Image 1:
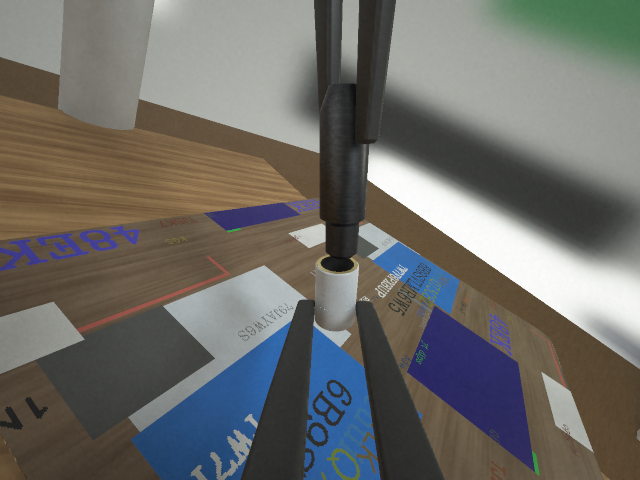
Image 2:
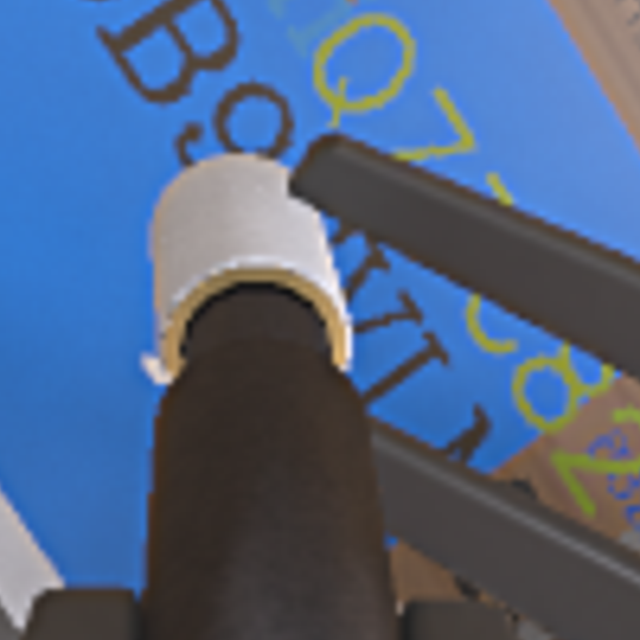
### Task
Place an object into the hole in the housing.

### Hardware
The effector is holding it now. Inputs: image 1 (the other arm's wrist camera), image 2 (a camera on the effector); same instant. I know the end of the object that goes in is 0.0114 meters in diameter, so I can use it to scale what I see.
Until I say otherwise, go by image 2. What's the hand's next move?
Swing the object's tail end 3.2 deg right, pivoting on its tip. Move the object 1.5 mm farther from the camera. Then guide it straight in.
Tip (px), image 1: (341, 254)
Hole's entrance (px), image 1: (337, 263)
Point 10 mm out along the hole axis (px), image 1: (338, 237)
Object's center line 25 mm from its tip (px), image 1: (343, 184)
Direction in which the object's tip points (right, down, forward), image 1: [0.00, 0.93, 0.36]
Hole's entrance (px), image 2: (255, 348)
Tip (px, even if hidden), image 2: (257, 348)
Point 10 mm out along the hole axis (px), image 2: (265, 407)
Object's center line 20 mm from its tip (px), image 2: (263, 477)
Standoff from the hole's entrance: 3.1 mm
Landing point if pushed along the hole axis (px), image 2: (254, 331)
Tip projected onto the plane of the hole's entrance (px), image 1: (340, 262)
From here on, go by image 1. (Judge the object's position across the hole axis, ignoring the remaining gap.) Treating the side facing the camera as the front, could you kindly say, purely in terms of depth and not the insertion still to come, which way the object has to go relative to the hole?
Toward the front
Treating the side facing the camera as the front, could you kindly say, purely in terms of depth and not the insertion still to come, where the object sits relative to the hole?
Behind it
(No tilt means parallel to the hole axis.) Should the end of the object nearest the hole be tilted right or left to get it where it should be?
left
